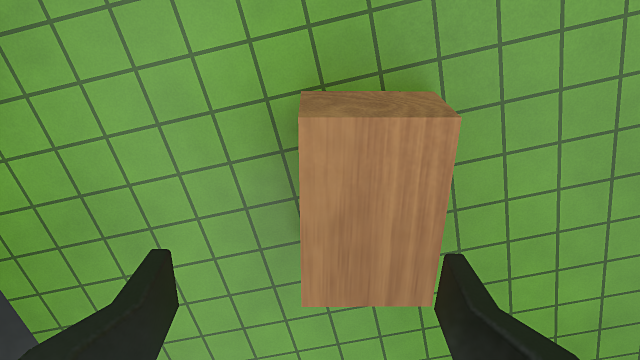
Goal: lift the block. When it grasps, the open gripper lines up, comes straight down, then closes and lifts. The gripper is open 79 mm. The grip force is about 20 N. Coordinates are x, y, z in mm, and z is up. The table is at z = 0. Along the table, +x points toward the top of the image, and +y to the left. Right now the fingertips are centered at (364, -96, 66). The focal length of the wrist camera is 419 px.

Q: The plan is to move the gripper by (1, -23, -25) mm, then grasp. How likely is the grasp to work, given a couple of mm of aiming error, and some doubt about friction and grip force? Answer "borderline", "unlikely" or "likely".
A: unlikely

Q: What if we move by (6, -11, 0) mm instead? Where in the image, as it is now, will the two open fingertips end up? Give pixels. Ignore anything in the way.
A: (210, 264) and (478, 268)

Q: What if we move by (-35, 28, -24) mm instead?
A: (134, 312) and (340, 315)

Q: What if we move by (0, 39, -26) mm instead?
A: (86, 232) and (310, 236)

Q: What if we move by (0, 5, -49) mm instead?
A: (198, 200) and (393, 204)

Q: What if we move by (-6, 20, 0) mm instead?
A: (112, 297) and (372, 300)

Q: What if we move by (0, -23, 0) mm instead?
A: (253, 279) and (515, 283)
